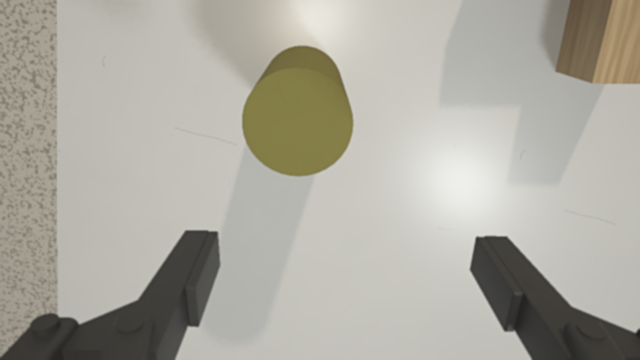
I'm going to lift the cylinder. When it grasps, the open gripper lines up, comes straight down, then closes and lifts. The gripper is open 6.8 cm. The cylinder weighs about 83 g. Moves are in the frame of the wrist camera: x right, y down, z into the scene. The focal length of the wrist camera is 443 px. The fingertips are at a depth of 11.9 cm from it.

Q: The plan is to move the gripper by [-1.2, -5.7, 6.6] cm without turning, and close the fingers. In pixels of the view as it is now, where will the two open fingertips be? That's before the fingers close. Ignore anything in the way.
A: [226, 87] and [388, 91]

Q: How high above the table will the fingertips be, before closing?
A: 4.1 cm

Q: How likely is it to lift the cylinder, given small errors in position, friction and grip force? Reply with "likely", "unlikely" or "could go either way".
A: likely
